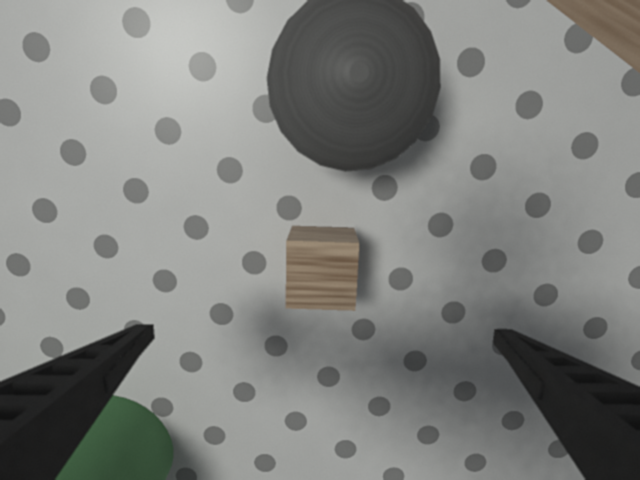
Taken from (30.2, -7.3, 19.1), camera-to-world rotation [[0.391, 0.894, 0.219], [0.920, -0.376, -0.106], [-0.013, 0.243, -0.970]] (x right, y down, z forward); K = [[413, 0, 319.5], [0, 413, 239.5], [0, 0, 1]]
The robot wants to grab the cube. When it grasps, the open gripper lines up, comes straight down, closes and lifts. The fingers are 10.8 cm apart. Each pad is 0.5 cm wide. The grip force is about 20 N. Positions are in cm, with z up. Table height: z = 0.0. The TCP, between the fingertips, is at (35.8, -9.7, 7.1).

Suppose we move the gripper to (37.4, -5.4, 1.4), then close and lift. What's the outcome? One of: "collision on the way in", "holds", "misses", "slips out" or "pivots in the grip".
collision on the way in

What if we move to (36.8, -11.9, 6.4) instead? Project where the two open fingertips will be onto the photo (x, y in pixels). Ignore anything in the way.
(121, 369) and (433, 374)

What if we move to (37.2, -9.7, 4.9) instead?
(195, 335) and (481, 339)

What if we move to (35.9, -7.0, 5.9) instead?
(240, 288) and (559, 292)

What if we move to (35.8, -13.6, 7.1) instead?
(52, 372) and (379, 377)

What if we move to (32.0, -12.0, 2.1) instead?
(110, 221) and (366, 224)

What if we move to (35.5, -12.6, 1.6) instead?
(144, 293) and (382, 296)

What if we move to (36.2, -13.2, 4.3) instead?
(109, 339) and (382, 343)
